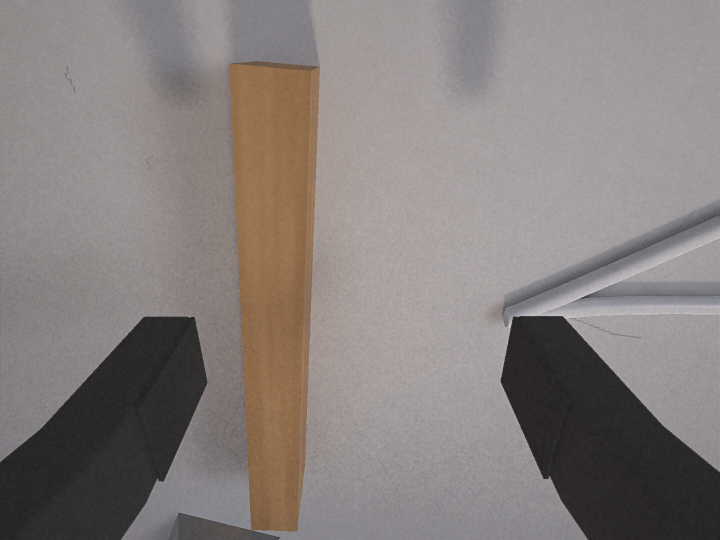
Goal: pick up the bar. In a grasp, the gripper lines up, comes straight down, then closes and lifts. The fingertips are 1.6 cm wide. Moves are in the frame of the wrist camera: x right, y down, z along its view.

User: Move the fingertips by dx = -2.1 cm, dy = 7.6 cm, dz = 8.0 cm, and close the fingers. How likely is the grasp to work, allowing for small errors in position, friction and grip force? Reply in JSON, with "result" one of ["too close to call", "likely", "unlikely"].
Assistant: {"result": "too close to call"}

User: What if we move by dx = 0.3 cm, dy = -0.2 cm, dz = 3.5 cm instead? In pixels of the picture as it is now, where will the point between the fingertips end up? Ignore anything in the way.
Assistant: (366, 319)

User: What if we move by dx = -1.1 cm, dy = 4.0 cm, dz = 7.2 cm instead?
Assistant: (326, 422)

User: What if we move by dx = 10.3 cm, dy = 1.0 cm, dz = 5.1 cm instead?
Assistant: (676, 353)

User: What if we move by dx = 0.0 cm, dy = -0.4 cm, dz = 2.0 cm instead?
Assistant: (355, 319)

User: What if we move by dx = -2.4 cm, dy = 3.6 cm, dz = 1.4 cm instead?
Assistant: (254, 493)

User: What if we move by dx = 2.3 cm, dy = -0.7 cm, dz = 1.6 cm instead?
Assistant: (451, 307)
